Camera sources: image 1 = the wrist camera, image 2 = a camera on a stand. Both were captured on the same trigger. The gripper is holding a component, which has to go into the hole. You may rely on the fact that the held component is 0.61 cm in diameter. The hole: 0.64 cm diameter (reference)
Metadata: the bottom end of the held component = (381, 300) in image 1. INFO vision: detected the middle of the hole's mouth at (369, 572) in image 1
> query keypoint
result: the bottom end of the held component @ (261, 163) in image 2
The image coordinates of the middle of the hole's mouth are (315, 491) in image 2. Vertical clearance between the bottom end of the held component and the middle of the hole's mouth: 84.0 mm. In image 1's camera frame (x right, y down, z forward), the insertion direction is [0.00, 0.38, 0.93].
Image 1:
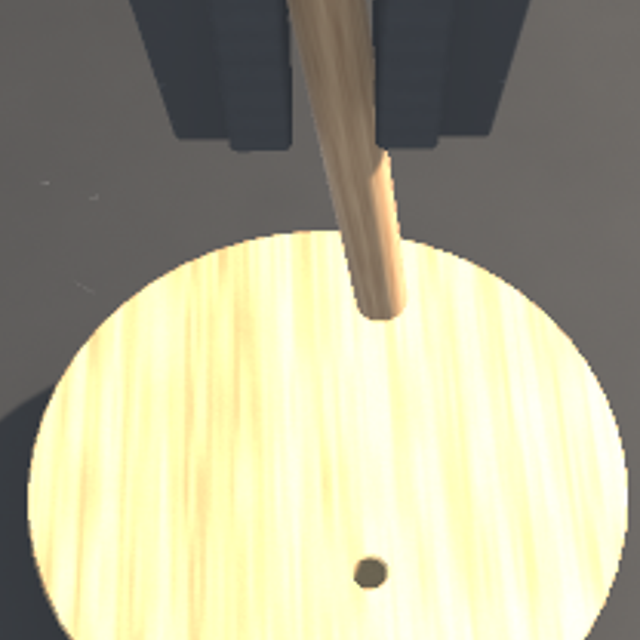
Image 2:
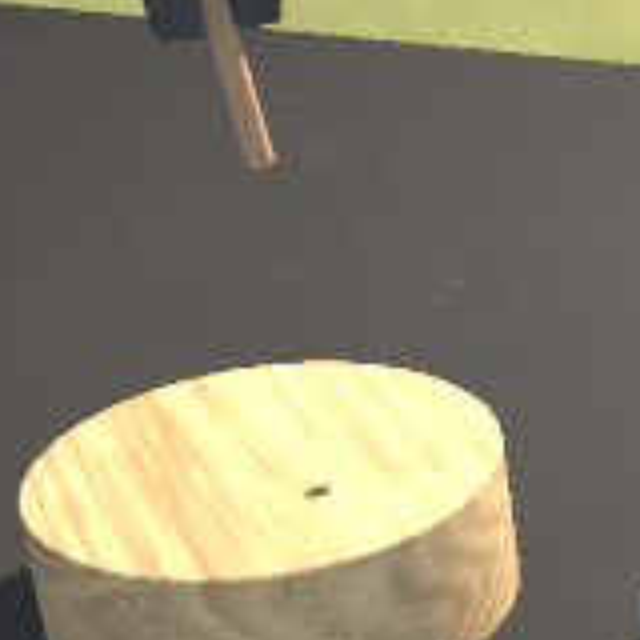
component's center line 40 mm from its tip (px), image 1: (335, 46)
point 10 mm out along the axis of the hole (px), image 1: (370, 551)
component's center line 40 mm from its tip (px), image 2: (213, 2)
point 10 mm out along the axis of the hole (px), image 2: (309, 454)
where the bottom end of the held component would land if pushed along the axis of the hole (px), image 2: (315, 491)
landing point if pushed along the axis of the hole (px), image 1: (368, 571)
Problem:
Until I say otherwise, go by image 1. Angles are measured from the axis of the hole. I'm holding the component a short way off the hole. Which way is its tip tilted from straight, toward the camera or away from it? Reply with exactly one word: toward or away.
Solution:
away
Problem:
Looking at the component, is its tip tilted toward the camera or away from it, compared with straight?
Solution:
away
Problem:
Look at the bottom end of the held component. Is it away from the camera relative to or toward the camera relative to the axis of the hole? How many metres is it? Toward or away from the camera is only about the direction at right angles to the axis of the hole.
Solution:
0.0000 m
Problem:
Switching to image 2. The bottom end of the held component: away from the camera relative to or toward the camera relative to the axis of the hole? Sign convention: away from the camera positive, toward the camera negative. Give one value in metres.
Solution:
0.0000
